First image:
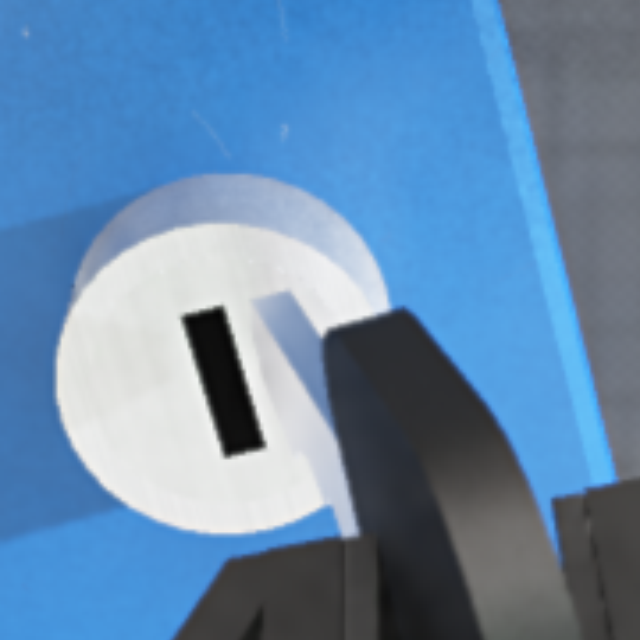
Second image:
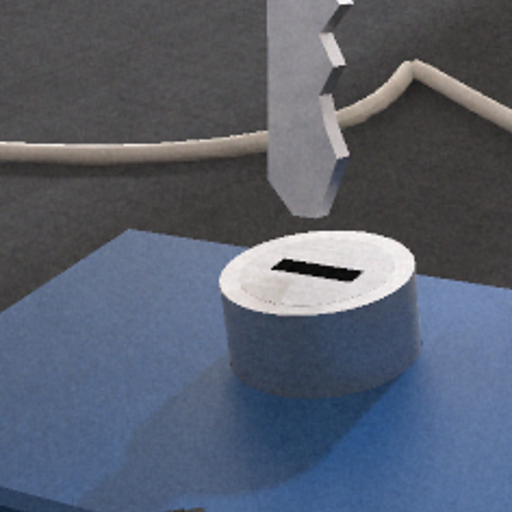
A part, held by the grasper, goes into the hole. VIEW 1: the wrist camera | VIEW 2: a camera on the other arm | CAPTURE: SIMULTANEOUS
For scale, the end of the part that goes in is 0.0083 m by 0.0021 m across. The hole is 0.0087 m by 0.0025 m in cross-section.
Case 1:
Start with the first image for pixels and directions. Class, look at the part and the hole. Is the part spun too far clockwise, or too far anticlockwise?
clockwise
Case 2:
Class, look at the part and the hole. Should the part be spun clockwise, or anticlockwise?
anticlockwise
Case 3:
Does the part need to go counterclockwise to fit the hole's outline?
Yes
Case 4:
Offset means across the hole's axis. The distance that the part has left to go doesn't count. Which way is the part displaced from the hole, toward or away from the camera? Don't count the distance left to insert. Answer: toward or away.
toward
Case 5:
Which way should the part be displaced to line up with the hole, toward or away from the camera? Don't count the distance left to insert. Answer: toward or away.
away
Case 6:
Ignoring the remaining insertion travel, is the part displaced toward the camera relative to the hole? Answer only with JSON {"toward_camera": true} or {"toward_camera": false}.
{"toward_camera": true}
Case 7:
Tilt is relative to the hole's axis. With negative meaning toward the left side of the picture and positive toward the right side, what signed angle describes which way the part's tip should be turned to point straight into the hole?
+11.8°
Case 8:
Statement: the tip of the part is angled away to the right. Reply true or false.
false
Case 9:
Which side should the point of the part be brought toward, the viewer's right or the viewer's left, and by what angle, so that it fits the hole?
The viewer's right, 11.8°
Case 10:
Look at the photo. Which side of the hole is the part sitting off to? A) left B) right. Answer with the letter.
B
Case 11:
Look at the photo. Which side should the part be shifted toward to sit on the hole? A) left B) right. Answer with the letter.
A
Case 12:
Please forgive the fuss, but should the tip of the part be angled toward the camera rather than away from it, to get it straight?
Yes
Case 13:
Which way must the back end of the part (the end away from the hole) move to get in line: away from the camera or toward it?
Away from the camera
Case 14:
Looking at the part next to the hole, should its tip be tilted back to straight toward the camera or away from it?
Its tip should be tilted back toward the camera.
